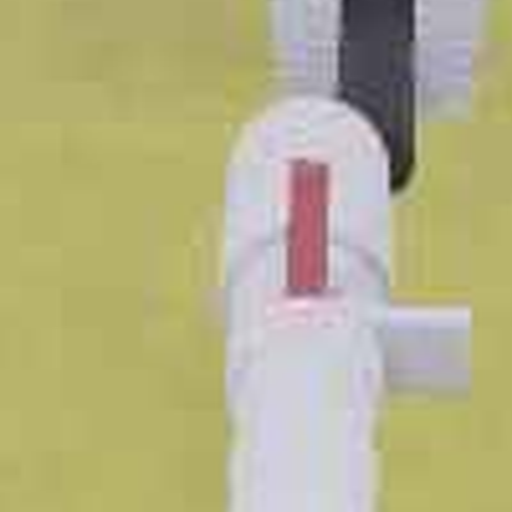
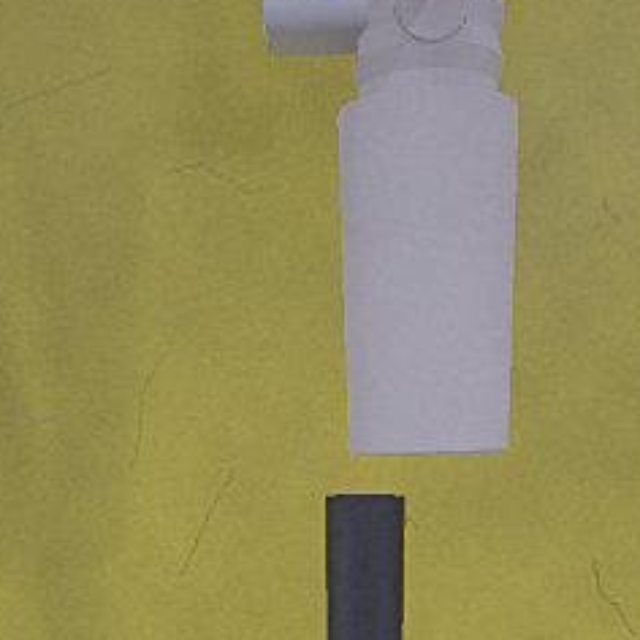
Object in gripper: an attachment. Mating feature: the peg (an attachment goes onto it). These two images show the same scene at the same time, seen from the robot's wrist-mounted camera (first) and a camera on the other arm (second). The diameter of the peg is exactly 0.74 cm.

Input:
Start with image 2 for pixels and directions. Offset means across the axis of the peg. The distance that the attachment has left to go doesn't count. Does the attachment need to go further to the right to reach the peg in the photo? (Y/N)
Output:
N
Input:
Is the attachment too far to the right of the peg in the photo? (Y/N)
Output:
Y
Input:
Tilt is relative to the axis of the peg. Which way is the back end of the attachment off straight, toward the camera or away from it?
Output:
Toward the camera, by 3°.
